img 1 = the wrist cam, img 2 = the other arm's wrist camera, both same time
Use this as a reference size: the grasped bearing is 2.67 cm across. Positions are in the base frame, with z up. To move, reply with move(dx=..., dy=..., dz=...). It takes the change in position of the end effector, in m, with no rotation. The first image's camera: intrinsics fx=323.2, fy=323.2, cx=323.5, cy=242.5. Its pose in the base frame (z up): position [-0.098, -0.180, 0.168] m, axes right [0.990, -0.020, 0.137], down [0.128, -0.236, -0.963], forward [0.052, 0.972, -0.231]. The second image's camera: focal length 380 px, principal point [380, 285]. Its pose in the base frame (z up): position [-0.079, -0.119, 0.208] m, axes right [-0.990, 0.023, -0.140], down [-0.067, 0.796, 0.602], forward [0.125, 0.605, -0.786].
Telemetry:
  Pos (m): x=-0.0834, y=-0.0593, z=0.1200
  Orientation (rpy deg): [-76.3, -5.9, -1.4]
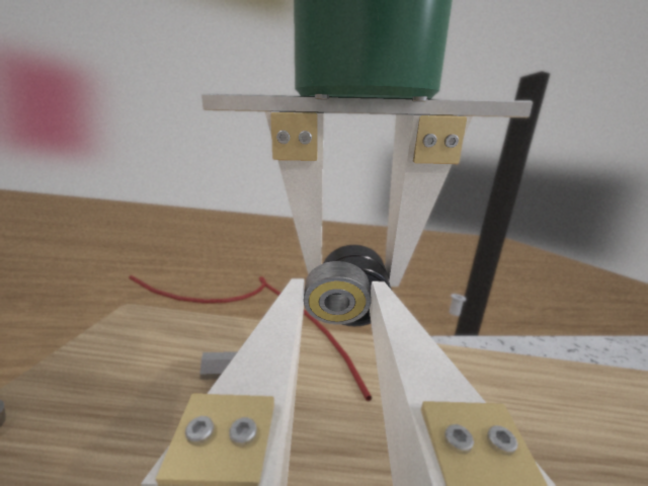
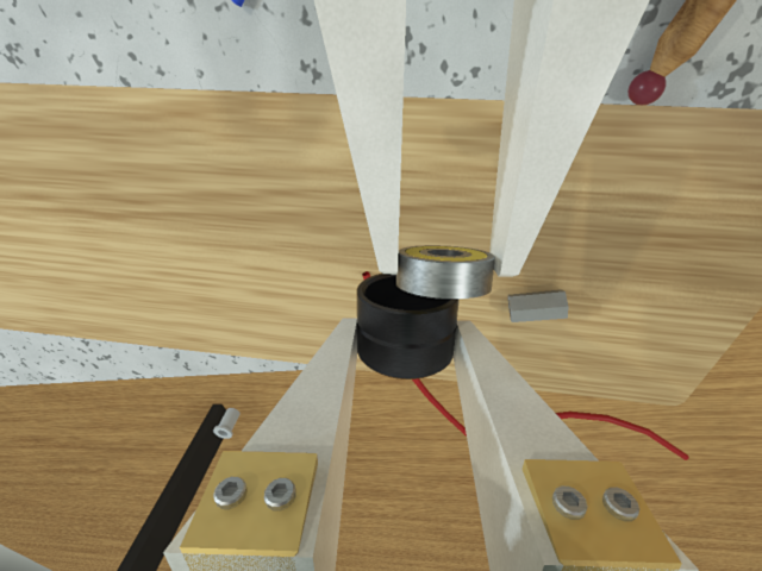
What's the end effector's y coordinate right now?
-0.0593 m
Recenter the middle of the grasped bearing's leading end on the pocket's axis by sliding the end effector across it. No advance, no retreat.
move(dx=0.0106, dy=0.0025, dz=-0.0103)
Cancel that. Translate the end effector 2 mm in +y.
move(dx=0.0000, dy=0.0020, dz=0.0000)
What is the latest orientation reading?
[-76.3, -5.9, -1.4]
